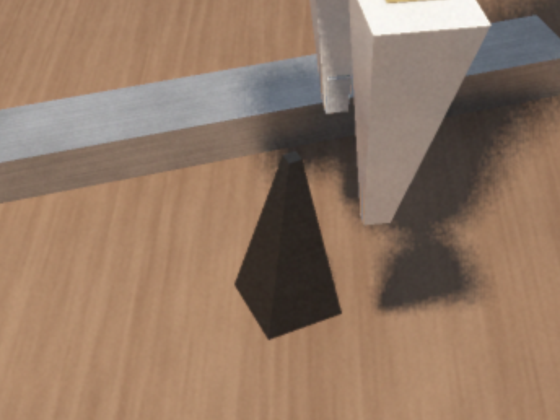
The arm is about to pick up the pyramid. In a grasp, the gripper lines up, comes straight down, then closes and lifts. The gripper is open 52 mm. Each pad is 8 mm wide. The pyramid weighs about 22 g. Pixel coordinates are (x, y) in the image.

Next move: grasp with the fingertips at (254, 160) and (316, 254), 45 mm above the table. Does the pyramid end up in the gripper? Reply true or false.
true
